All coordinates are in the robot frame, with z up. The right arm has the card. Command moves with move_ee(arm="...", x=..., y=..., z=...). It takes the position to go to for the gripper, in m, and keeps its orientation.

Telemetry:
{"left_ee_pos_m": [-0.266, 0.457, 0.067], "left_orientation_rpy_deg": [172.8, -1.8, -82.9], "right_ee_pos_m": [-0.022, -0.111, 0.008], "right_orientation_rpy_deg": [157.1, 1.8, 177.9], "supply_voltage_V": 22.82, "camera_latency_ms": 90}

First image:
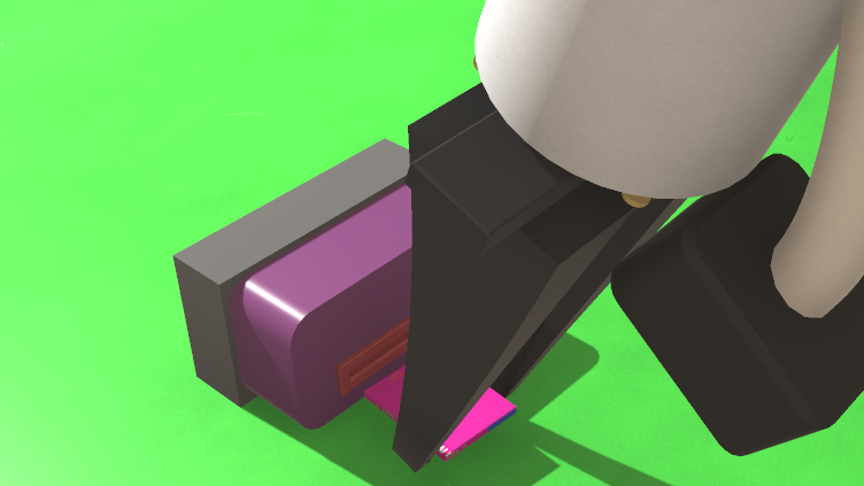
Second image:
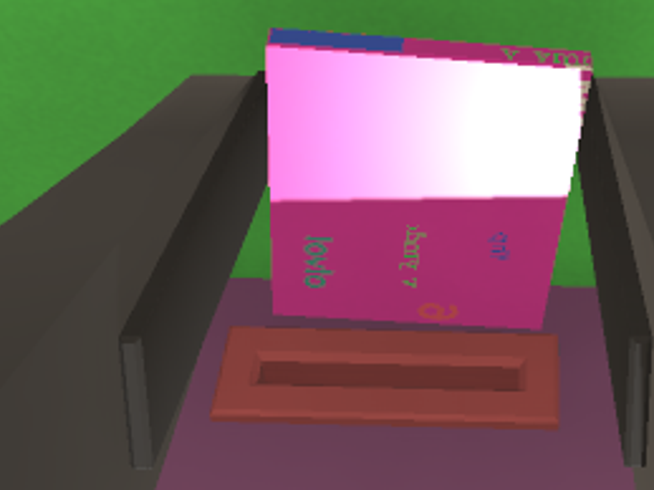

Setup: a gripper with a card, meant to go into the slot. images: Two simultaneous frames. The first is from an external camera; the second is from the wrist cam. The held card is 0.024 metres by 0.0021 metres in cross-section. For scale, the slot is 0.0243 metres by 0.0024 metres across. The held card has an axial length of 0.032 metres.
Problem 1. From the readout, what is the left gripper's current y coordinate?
0.457 m
